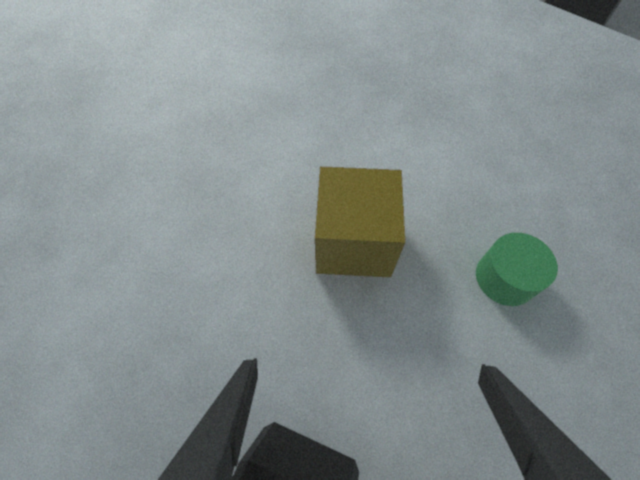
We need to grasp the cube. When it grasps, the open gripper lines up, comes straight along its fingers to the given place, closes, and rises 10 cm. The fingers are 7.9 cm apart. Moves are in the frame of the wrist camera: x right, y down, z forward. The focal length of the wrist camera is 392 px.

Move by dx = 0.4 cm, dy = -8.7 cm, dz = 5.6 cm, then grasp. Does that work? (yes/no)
no
